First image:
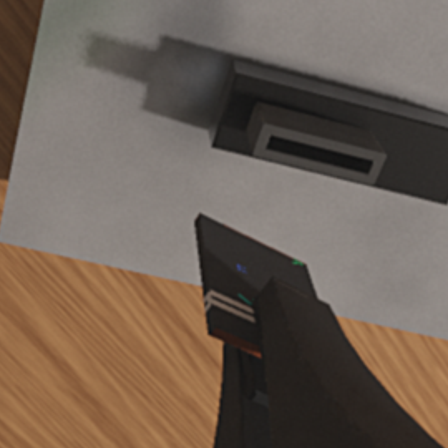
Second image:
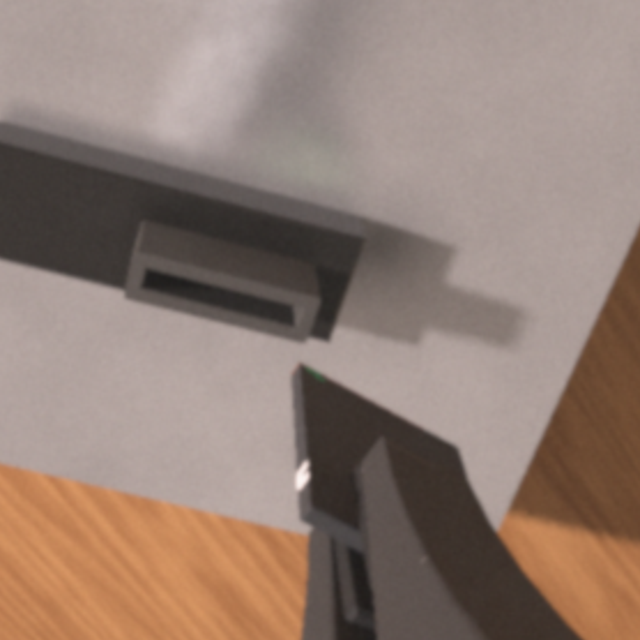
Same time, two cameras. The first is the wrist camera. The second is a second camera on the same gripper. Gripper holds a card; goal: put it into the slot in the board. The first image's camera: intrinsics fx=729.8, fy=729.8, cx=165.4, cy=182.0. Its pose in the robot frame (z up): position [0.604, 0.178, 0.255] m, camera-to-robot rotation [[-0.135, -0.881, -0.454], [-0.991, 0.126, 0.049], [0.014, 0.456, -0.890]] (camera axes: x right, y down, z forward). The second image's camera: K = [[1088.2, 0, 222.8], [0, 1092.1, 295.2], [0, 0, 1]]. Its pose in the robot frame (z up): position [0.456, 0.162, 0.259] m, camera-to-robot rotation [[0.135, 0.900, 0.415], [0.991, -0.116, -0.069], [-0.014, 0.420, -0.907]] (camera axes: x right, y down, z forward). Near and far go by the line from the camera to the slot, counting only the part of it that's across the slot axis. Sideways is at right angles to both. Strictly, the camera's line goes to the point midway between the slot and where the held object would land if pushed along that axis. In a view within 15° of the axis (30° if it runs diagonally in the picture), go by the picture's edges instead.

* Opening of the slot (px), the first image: (319, 155)
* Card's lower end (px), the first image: (251, 242)
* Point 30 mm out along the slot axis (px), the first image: (350, 220)
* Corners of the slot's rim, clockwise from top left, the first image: (270, 135), (373, 161), (367, 174), (265, 149)
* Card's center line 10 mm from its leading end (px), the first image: (258, 273)
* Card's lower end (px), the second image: (375, 410)
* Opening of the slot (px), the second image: (222, 298)
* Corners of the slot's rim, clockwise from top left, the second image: (146, 268), (302, 308), (295, 327), (141, 288)
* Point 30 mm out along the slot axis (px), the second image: (218, 393)
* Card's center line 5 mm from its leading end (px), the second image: (379, 430)
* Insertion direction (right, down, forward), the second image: [0.01, -0.42, 0.91]
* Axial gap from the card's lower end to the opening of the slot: 36 mm
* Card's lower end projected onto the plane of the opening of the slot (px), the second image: (349, 292)
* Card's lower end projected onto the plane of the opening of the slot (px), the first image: (232, 160)
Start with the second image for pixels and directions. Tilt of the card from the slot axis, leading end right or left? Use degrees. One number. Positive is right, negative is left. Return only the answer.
1
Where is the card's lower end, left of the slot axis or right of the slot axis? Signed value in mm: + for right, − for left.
20
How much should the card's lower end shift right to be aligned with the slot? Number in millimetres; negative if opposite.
-20
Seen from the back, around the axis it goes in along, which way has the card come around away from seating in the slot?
Clockwise
